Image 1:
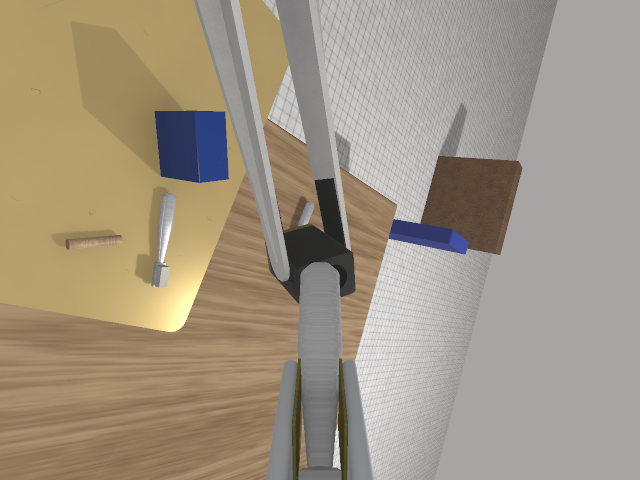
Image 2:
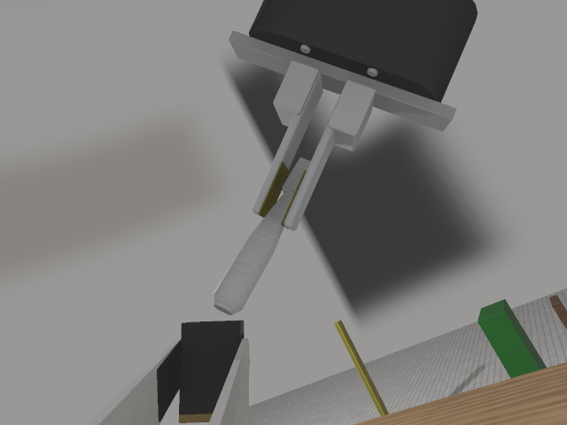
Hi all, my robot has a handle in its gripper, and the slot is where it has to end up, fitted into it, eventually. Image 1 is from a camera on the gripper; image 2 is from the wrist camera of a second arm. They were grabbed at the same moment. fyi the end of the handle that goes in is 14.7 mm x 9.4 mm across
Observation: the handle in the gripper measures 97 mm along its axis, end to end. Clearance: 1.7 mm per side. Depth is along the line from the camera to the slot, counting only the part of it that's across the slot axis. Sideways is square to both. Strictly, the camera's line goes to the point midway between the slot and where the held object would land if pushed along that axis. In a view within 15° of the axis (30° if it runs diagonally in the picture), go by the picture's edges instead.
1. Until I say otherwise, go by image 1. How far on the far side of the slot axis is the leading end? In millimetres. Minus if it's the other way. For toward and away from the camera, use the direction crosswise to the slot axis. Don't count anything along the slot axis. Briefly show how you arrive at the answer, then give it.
Image 1: leading end at (319, 267), slot at (328, 280)
Image 2: leading end at (222, 309), slot at (214, 321)
Let g be the gap along the axis, d the offset away from image 1's camera, and s the offset downward in image 1
s ≈ -1.8 mm
In image 1 it looks -5.8 mm out along the axis: 0.62 g + 0.78 d + 0.01 s = -5.8
In image 2 it looks 4.7 mm out along the axis: 1.0 g + 0.02 d + 0.01 s = 4.7
Solving: g = 4.9 mm, d = -11.3 mm
So: -11.3
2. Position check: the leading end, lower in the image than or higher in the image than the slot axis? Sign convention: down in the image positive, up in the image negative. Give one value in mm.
-1.8
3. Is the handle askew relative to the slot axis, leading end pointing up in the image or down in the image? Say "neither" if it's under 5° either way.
Up
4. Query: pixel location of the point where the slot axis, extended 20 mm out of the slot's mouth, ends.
(353, 302)
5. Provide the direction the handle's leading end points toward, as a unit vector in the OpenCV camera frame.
[0.00, -0.70, 0.71]
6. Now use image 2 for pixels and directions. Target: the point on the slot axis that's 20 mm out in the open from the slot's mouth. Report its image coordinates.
(214, 277)
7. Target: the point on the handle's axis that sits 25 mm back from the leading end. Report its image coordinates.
(249, 263)
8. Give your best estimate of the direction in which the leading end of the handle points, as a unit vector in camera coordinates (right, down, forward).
[-0.42, 0.73, -0.54]
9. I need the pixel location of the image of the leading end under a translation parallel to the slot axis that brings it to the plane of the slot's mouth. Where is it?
(222, 321)
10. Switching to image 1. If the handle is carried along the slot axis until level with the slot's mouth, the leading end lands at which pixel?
(314, 262)
